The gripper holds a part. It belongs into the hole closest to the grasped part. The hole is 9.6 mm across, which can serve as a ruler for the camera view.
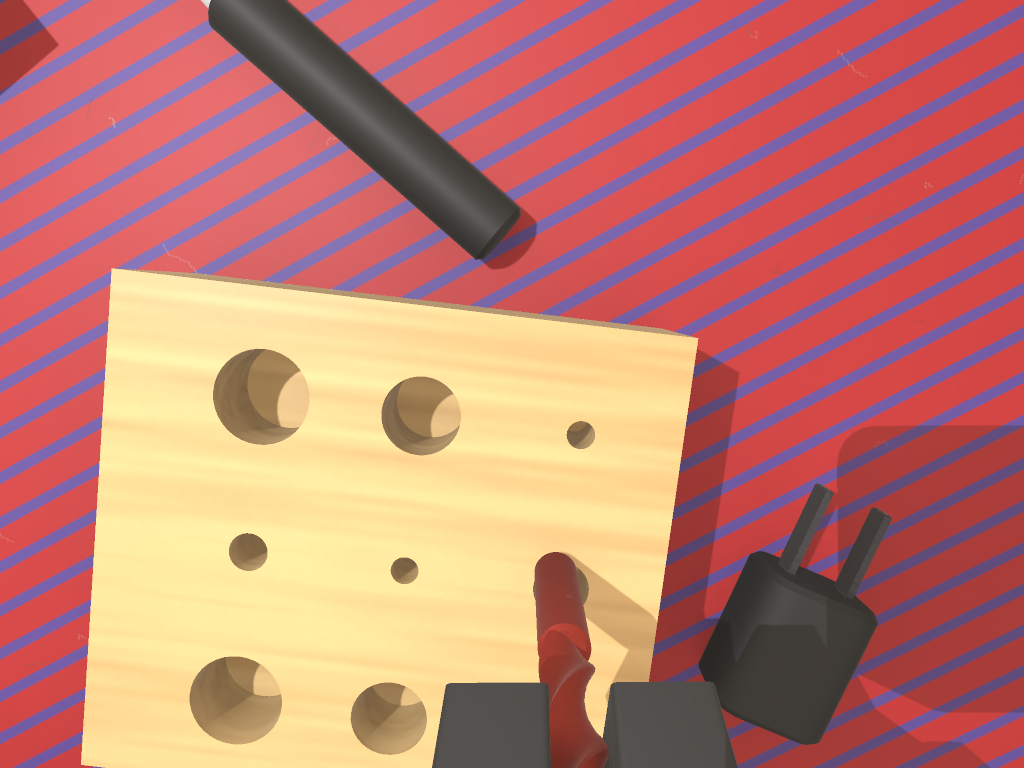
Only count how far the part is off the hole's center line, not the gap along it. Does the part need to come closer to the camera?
No.
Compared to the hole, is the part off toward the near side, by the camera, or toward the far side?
Toward the near side, 3.9 mm.
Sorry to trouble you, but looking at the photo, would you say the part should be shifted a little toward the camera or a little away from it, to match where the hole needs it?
away
